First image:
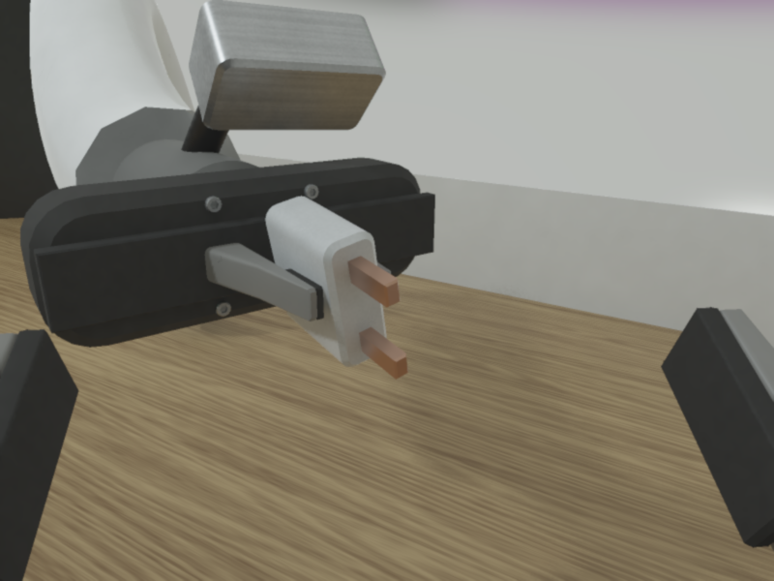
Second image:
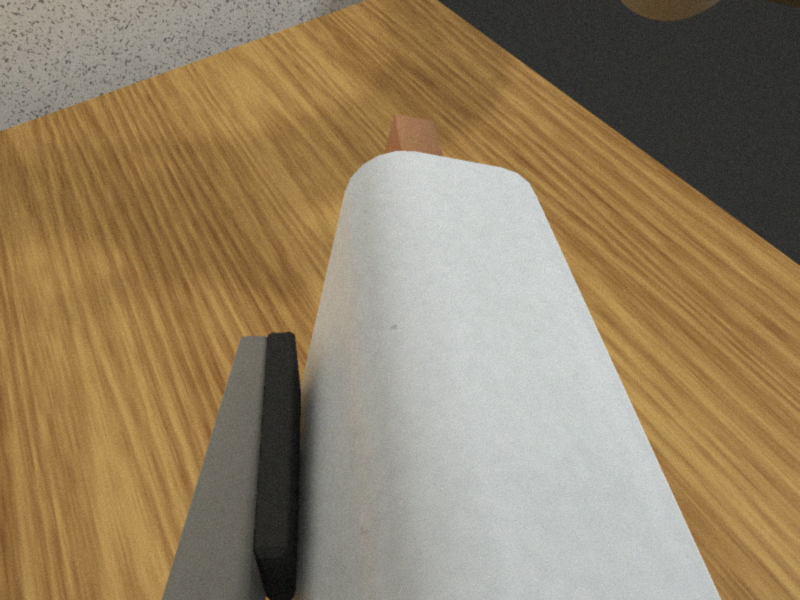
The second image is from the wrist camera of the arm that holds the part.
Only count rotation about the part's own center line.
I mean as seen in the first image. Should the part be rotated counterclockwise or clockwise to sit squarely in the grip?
clockwise
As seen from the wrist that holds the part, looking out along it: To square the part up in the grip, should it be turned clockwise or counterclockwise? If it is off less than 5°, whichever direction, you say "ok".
counterclockwise
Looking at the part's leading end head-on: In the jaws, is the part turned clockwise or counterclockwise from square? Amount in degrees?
counterclockwise, 12°
